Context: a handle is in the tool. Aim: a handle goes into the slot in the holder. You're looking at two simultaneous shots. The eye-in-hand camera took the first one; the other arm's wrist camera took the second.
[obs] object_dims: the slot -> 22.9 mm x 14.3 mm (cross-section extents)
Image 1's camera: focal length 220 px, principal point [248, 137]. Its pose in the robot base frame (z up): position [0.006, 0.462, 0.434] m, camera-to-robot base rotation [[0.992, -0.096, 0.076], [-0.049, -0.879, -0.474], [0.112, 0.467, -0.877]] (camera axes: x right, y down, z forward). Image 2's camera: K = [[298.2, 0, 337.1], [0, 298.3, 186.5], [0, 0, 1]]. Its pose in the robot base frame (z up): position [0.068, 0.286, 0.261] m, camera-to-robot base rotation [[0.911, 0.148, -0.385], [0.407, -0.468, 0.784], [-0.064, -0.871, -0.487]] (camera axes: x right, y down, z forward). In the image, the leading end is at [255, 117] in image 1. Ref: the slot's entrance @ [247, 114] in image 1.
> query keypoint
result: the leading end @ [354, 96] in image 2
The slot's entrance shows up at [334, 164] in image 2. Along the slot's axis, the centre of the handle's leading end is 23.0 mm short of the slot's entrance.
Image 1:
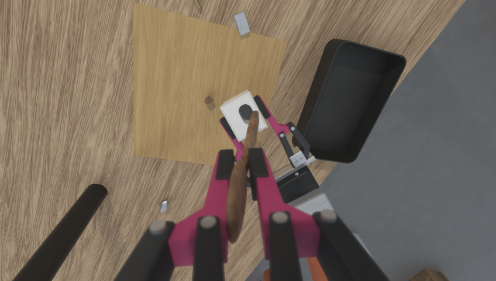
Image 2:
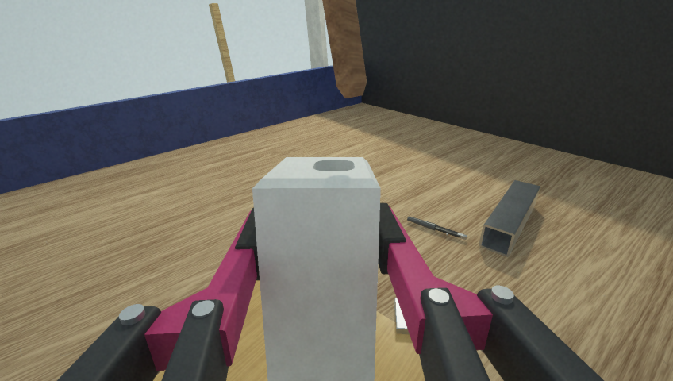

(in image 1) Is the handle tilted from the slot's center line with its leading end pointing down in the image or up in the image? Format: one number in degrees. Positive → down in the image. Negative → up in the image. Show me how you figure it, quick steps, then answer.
Leading end at [255, 117]
50 mm back along its center line: [252, 133]
If it were straight, that would be at [261, 126]
The difference has a component of 6.8 px down in the image
At about 1.3 px/mm, that's 6.8 / 1.3 = 5.2 mm
Its tail end leans asin(5.2 / 50) = 6° that way, so its leading end points up in the image
So: -6
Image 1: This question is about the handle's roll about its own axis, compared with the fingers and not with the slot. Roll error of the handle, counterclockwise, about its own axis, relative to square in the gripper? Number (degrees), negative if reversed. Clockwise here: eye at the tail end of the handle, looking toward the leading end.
0
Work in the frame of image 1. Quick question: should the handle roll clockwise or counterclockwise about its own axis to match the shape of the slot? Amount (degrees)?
26 degrees counterclockwise
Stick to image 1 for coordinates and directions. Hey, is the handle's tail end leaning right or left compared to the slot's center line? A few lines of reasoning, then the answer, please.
Leading end at [255, 117]
50 mm back along its center line: [252, 133]
If it were straight, that would be at [261, 126]
The difference has a component of 8.8 px left
At about 1.33 px/mm, that's 8.8 / 1.33 = 6.6 mm
Its tail end leans asin(6.6 / 50) = 8° that way, so its leading end points right
So: left
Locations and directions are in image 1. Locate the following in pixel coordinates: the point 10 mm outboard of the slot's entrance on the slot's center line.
[247, 115]
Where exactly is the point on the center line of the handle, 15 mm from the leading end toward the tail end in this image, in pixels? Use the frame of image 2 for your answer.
[346, 47]
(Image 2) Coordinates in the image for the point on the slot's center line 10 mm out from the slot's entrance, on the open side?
[333, 136]
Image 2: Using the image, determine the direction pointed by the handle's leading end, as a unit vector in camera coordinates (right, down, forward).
[0.17, 0.95, 0.28]
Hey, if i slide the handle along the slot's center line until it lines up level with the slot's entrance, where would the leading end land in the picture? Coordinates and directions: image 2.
[353, 166]
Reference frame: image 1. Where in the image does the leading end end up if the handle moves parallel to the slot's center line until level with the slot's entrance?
[254, 114]
